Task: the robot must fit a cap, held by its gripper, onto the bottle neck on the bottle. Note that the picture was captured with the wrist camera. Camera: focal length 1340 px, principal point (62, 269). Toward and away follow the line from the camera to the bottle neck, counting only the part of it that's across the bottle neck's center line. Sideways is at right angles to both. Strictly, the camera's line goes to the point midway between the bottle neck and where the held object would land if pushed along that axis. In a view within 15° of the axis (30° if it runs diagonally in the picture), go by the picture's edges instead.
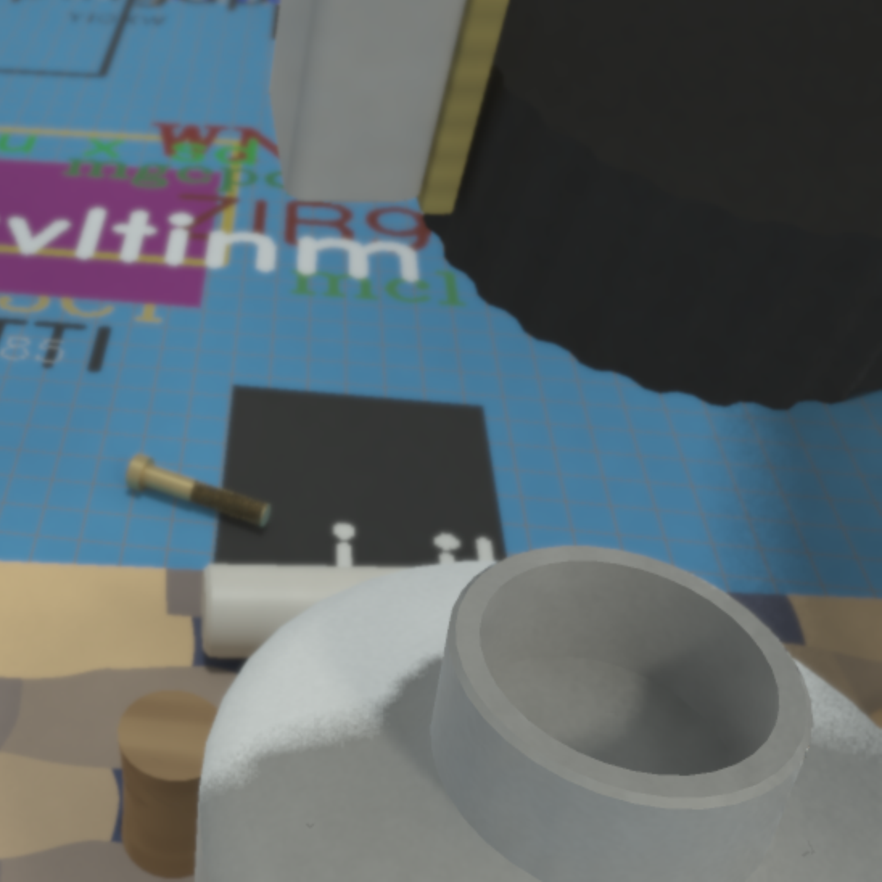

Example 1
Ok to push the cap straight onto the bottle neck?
No. Tilt the cap's top 10° left and 9° farther from the camera, pivoting on its leading end. Shift the cap 5.1 mm right and 4.4 mm farther from the camera. Then guide it straight on.
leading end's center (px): (663, 220)
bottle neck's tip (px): (624, 658)
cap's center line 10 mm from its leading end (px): (721, 104)
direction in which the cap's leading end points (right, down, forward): [-0.07, 0.73, 0.68]
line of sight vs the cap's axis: 55°
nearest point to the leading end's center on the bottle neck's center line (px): (748, 209)
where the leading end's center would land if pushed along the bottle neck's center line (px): (555, 672)
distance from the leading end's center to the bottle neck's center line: 6.7 mm
